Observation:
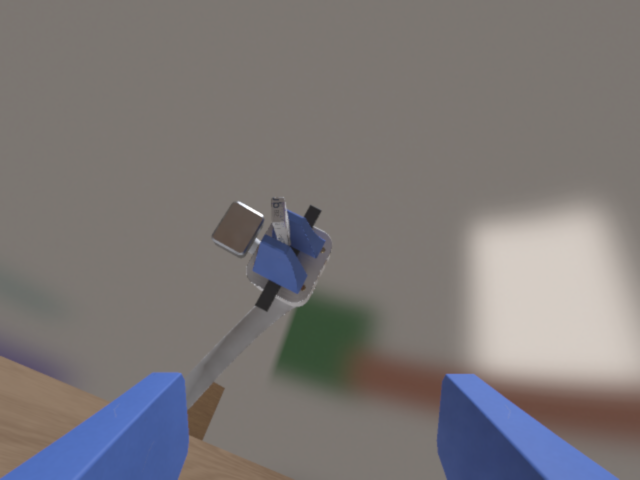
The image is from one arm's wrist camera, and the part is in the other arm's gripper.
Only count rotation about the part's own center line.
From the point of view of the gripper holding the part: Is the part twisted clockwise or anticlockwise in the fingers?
clockwise
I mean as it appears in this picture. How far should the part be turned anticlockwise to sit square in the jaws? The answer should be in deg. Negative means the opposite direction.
-31
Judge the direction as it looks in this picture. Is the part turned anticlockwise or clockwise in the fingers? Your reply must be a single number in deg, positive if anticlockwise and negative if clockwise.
31
